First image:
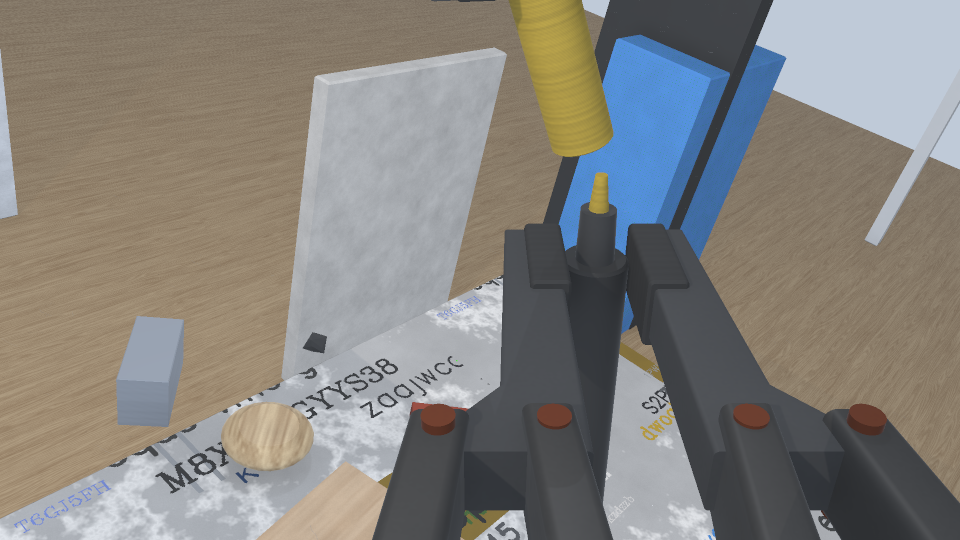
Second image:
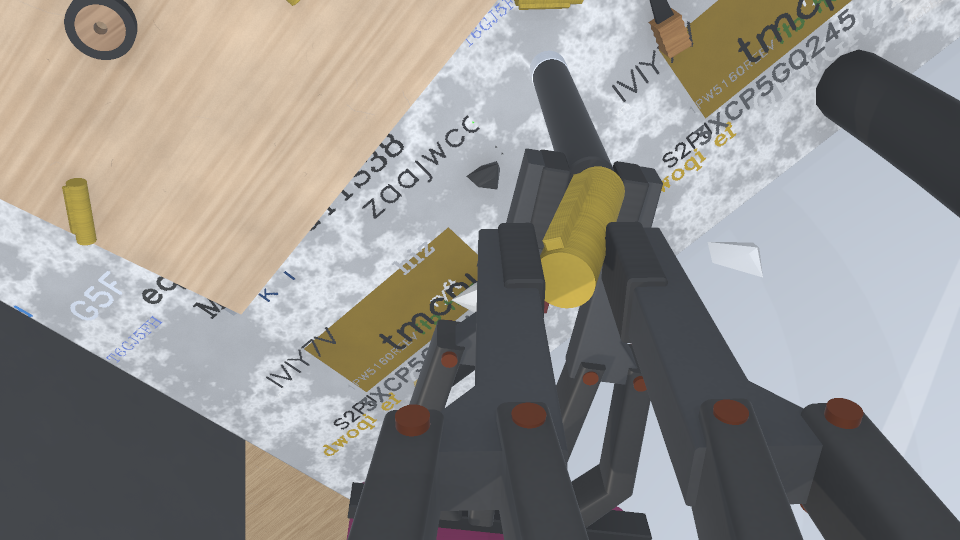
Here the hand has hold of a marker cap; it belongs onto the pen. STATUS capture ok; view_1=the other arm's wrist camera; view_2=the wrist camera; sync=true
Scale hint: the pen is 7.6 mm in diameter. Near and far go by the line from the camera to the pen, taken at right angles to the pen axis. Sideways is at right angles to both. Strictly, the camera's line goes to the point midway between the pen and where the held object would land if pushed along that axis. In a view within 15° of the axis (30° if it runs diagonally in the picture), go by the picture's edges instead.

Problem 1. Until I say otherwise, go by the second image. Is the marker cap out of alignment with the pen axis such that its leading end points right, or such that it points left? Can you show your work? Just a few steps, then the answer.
Leading end at [598, 190]
30 mm back along its center line: [575, 250]
If it were straight, that would be at [623, 252]
The difference has a component of 43.9 px left
At about 5.14 px/mm, that's 43.9 / 5.14 = 8.5 mm
Its back end leans asin(8.5 / 30) = 16° that way, so its leading end points right
Answer: right

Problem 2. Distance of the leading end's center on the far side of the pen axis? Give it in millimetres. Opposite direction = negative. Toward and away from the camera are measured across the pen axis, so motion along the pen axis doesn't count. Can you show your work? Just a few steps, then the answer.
The second image: leading end at [598, 190], pen at [601, 210]
The first image: leading end at [582, 141], pen at [601, 174]
Let g be the gap along the axis, d the offset away from the second image's camera, and s the offset to the right in the second image
s ≈ 1.1 mm
In the second image it looks -4.6 mm out along the axis: 0.46 g + 0.89 d - 0.01 s = -4.6
In the first image it looks 5.9 mm out along the axis: 0.92 g - 0.29 d + 0.27 s = 5.9
Solving: g = 3.8 mm, d = -7.1 mm
Answer: -7.1

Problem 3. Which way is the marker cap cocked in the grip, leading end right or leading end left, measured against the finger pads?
right
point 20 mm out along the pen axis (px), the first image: [610, 66]
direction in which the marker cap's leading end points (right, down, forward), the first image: [0.30, 0.79, 0.53]
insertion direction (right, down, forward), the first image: [0.00, 0.86, 0.51]
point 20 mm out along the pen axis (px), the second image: [616, 250]
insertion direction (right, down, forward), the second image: [-0.03, -0.50, 0.87]
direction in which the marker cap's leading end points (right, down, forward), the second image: [0.28, -0.48, 0.83]
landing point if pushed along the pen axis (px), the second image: [596, 183]
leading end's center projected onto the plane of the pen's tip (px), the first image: [581, 160]

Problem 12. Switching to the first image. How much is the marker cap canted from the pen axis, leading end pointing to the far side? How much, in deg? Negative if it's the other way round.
6

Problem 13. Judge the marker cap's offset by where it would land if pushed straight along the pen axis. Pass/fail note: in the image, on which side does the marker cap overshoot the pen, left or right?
Left
